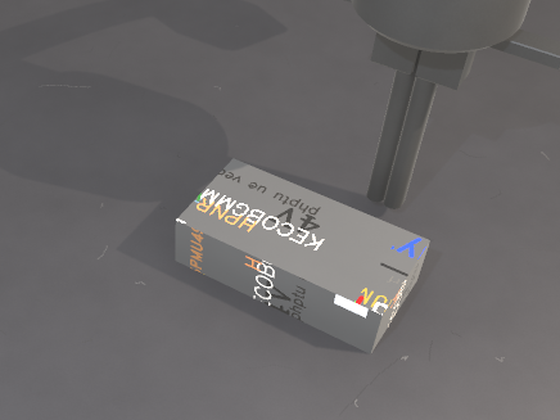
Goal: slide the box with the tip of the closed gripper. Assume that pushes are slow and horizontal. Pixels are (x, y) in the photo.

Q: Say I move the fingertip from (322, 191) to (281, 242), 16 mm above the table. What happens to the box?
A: It slides, and turns counterclockwise by about 15° (seen from above).
